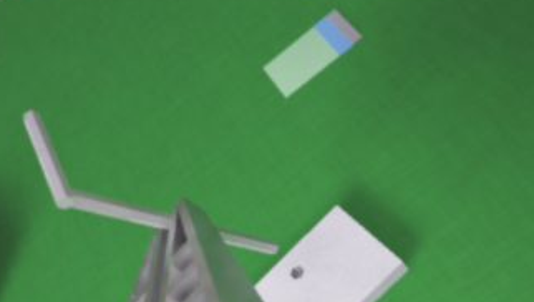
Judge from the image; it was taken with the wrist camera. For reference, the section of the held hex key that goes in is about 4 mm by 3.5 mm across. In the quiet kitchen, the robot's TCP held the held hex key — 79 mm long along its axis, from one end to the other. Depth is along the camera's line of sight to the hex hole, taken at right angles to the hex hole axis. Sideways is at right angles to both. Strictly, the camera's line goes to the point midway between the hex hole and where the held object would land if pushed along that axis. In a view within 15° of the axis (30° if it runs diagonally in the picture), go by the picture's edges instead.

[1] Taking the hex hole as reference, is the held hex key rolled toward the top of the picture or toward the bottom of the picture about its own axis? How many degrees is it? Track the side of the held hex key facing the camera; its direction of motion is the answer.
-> Hard to tell from this view: somewhere between 16° up and 20° down. A closer look or another angle would help.

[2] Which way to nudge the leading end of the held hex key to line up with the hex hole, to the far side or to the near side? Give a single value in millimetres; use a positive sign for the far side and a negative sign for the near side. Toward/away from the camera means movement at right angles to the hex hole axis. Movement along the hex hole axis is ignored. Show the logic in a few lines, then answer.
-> Leading end at (273, 247), hex hole at (297, 272)
Gap along the axis ≈ 16.6 mm
Pushed straight in, it lands at (295, 266)
Its miss has a component of 5.2 px to the far side
Scale that way ≈ 2.73 px/mm
Offset = 5.2 / 2.73 = 1.9 mm
Answer: -1.9
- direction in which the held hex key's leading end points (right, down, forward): [0.70, 0.15, 0.70]
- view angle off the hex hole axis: 30°
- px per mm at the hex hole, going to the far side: 2.7
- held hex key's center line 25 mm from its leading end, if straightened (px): (234, 214)
